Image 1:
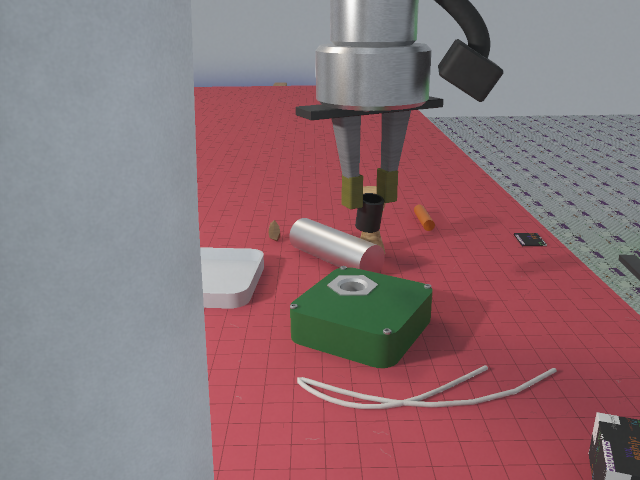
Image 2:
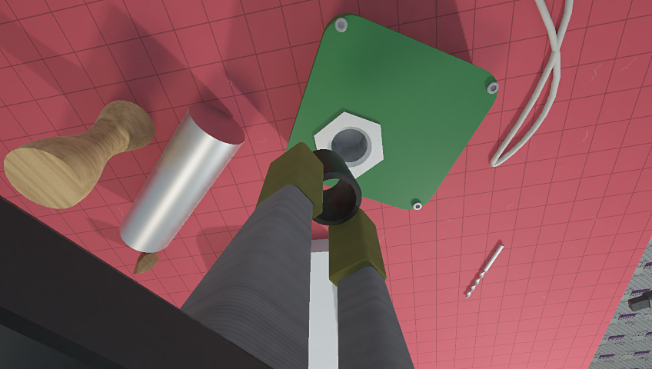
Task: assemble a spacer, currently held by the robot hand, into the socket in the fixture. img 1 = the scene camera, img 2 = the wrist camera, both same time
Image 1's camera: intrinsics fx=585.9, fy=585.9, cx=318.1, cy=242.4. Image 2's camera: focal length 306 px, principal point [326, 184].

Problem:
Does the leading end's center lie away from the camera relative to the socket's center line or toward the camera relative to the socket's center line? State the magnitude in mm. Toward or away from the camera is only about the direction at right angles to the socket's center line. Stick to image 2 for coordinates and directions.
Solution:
toward, 10 mm

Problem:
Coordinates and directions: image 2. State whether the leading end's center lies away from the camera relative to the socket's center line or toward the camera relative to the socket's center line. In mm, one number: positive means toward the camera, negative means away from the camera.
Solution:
10
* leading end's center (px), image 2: [322, 172]
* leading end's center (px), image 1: [367, 226]
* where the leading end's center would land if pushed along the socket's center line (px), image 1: [366, 277]
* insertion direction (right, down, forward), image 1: [0.01, 0.93, 0.37]
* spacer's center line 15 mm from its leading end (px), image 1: [370, 208]
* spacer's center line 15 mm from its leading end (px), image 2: [328, 189]

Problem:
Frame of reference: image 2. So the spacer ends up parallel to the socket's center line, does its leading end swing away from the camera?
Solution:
no

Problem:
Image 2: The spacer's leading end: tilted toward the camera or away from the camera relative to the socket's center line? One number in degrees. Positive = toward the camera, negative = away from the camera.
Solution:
-7
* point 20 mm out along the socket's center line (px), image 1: [352, 260]
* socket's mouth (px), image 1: [352, 284]
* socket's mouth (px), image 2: [349, 147]
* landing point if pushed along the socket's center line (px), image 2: [323, 130]
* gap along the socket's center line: 42 mm
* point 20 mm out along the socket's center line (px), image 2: [352, 166]

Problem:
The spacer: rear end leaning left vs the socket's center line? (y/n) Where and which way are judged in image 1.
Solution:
no

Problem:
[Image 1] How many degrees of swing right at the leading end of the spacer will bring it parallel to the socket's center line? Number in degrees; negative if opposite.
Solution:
6

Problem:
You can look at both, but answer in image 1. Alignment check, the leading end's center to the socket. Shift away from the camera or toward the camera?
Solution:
toward

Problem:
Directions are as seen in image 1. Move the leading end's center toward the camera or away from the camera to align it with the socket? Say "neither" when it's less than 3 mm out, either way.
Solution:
toward
